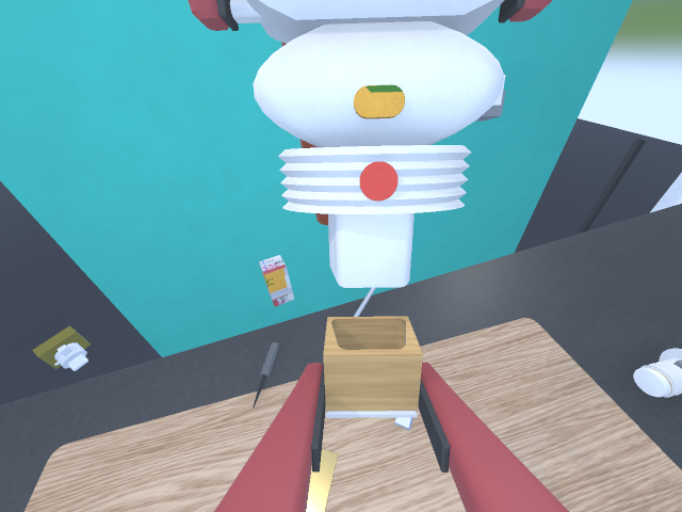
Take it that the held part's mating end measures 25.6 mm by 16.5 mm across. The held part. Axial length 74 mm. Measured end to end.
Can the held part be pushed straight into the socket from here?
Yes. It's lined up and straight, so push it straight in.
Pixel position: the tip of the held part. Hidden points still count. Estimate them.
x=371, y=276
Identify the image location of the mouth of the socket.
x=370, y=332
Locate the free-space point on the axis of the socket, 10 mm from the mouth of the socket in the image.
x=370, y=305
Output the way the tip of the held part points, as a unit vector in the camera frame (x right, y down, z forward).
[0.02, 0.94, 0.33]
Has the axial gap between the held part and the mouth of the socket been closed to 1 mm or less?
No
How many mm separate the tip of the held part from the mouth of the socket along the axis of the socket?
20.2 mm
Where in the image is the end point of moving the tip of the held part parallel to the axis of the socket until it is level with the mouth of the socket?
x=370, y=332
